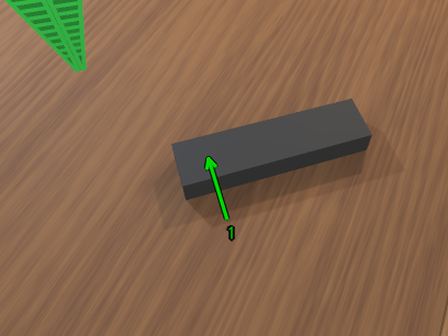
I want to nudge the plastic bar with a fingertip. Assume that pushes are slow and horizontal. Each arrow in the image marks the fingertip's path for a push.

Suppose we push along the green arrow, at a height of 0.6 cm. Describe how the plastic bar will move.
It slides, and turns clockwise by about 25° (seen from above).
